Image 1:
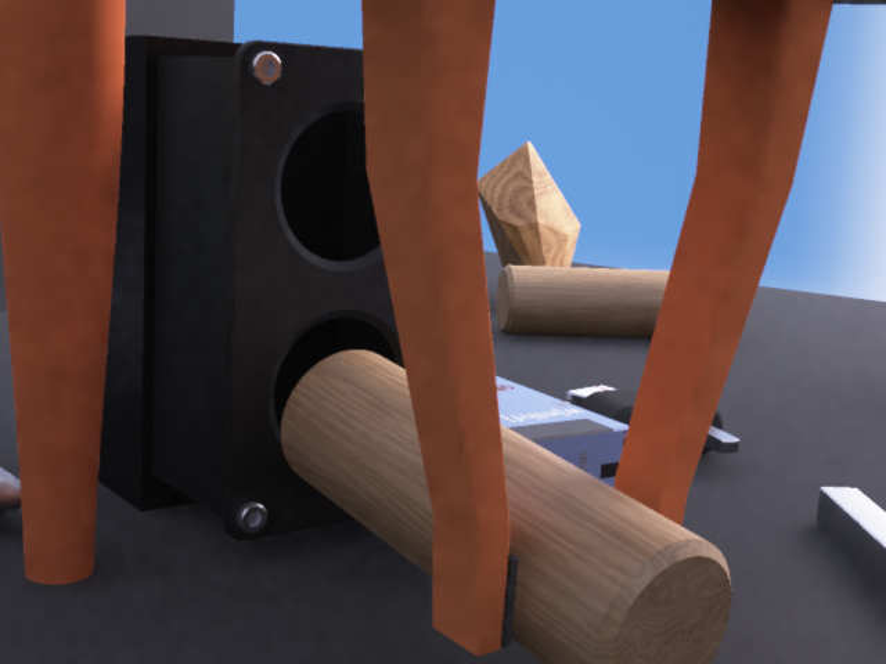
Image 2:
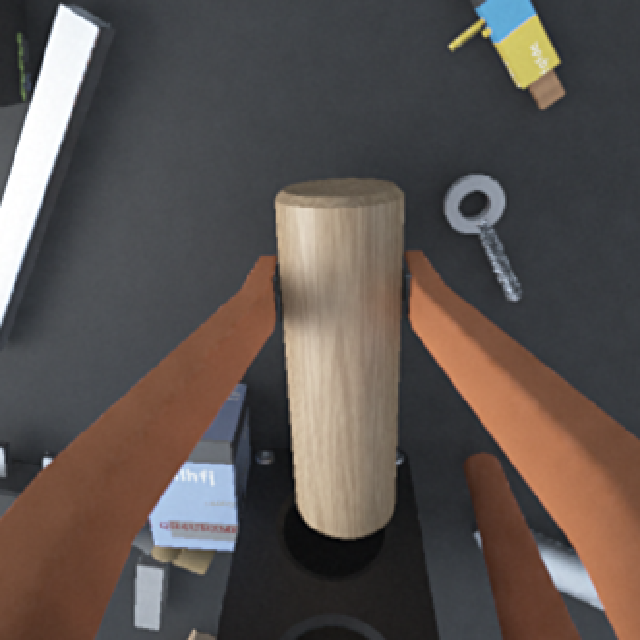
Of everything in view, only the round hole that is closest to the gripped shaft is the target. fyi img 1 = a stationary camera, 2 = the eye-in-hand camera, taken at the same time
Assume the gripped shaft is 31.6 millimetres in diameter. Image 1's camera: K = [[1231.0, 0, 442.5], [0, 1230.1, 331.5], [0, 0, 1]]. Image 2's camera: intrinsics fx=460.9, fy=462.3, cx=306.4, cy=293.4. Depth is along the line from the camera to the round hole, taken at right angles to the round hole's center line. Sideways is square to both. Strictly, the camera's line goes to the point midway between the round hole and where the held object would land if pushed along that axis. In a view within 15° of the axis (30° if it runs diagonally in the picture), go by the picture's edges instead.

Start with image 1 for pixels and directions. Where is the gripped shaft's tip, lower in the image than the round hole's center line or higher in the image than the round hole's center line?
lower
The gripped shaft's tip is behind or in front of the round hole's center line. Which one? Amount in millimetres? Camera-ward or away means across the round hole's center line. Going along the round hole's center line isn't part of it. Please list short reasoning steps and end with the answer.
Image 1: tip at (339, 414), round hole at (341, 390)
Image 2: tip at (345, 500), round hole at (333, 523)
Let g be the gap along the axis, d the offset away from image 1's camera, and s the offset downward in image 1
s ≈ 5.1 mm
In image 1 it looks 1.7 mm out along the axis: 0.58 g + 0.81 d - 0.01 s = 1.7
In image 2 it looks 4.2 mm across the axis (right is positive): -0.89 d + 0.46 s = 4.2
Solving: g = 5.9 mm, d = -2.1 mm
Answer: in front, 2.1 mm
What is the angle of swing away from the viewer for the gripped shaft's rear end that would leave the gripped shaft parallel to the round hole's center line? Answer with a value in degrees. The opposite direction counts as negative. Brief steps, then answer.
If it were straight, the gripped shaft would be seen about 36° from end-on
It's seen about 39° from end-on
Its rear end leans 39 - 36 = 3° away from the viewer, so its tip points toward the viewer
Answer: -3
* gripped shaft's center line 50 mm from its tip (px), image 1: (477, 506)
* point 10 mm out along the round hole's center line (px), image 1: (365, 400)
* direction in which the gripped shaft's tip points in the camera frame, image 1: [-0.59, -0.30, 0.75]
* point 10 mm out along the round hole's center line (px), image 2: (332, 502)
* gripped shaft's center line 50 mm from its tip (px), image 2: (342, 367)
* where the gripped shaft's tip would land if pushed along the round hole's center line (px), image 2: (345, 512)
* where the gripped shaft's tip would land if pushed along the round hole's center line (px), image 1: (325, 408)
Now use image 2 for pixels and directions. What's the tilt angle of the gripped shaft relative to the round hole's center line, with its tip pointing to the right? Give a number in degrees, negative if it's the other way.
0
